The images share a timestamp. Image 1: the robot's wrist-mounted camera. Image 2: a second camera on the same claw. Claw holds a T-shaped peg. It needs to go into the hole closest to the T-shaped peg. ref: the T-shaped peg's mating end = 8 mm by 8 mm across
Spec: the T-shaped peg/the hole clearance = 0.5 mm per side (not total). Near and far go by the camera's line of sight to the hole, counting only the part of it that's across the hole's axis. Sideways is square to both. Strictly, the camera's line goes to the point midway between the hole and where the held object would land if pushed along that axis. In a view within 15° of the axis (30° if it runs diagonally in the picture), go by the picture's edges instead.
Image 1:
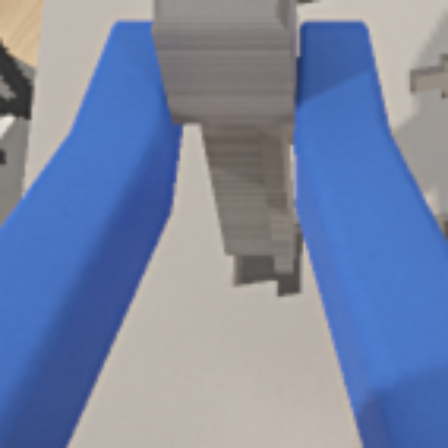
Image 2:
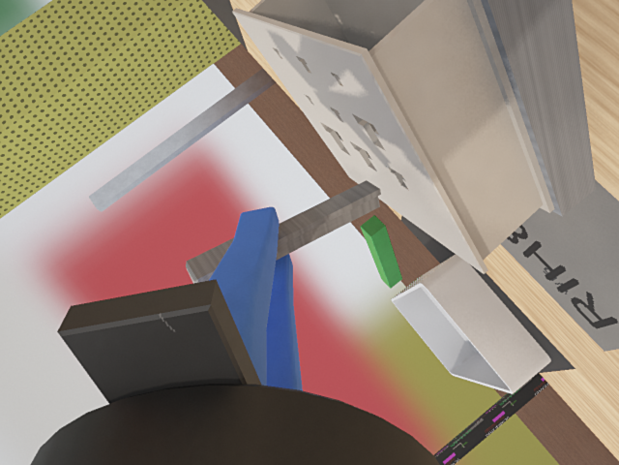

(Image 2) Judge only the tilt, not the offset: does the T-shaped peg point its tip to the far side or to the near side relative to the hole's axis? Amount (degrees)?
15° to the far side

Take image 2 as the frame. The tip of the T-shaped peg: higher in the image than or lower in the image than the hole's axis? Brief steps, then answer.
Tip at (375,194), hole at (399,179)
Gap along the axis ≈ 10.3 mm
Pushed straight in, it lands at (397,173)
Its miss has a component of 5.2 px toward the top of the picture
Scale that way ≈ 2.98 px/mm
Offset = 5.2 / 2.98 = 1.7 mm
Answer: higher

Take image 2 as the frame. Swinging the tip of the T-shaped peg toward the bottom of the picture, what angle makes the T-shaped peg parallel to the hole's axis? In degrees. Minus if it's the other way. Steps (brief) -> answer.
Tip at (375,194)
50 mm back along its center line: (240,262)
If it were straight, that would be at (263,296)
The difference has a component of 39.0 px toward the top of the picture
At about 3.14 px/mm, that's 39.0 / 3.14 = 12.4 mm
Its tail end leans asin(12.4 / 50) = 14° that way, so its tip points toward the bottom of the picture
Answer: -14

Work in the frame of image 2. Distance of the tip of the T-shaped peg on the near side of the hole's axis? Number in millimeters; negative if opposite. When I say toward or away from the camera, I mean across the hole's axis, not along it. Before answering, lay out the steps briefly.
Image 2: tip at (375,194), hole at (399,179)
Image 1: tip at (260,240), hole at (267,262)
Let g be the gap along the axis, d the offset away from image 2's camera, and s the offset downward in image 2
s ≈ -1.7 mm
In image 2 it looks 9.2 mm out along the axis: 0.97 g + 0.22 d = 9.2
In image 1 it looks 2.3 mm out along the axis: 0.53 g + 0.85 d + 0.09 s = 2.3
Solving: g = 10.3 mm, d = -3.5 mm
Answer: 3.5

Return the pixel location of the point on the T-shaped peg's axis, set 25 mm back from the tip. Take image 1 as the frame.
(248,157)

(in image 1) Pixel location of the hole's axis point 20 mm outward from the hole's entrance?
(197,202)

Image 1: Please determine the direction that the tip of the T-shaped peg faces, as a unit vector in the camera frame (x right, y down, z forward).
[0.00, 0.45, 0.89]

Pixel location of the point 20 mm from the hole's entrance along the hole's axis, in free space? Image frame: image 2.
(356,219)

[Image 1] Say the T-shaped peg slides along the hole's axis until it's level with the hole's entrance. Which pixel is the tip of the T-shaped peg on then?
(294,270)
